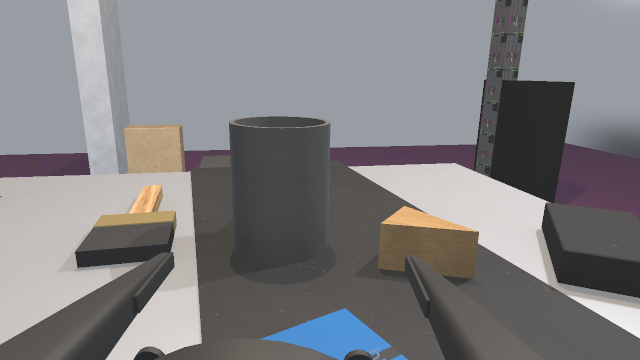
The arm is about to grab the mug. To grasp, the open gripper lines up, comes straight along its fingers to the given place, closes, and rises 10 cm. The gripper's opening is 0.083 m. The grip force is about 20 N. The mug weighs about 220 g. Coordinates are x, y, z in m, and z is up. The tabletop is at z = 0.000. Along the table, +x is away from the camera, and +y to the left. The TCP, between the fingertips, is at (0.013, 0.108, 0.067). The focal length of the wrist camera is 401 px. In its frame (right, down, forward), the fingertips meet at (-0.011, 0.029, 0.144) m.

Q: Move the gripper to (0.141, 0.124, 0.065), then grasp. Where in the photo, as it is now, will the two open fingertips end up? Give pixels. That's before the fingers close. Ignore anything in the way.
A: (217, 175) and (341, 177)

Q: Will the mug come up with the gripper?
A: No.
